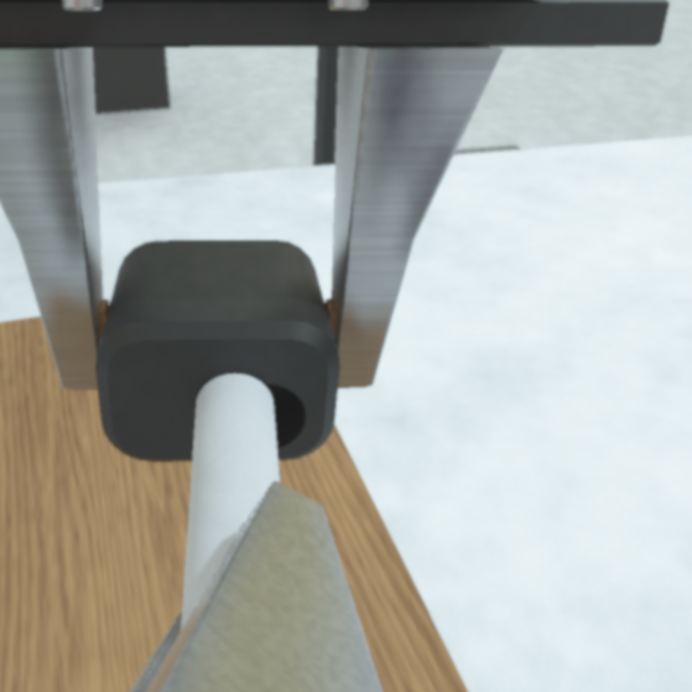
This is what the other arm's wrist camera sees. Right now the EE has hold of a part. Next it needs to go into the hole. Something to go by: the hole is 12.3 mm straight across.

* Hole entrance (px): x=265, y=418
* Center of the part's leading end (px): x=234, y=406
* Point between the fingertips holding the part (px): x=236, y=574
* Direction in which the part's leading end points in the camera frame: [0.01, -0.55, 0.83]
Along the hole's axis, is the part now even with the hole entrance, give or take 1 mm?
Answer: Yes
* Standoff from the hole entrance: 0.3 mm
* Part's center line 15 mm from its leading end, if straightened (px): x=237, y=467
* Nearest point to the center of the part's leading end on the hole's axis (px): x=266, y=419
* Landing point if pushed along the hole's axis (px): x=234, y=405
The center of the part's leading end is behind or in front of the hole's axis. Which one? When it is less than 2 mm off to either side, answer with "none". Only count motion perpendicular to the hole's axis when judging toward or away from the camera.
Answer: In front
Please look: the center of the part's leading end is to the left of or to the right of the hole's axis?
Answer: Left
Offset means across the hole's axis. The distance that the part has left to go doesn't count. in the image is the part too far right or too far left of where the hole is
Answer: too far left
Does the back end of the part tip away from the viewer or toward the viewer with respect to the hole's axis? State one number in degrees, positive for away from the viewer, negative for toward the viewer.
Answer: 1
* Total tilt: 1 degree
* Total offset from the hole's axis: 5.3 mm
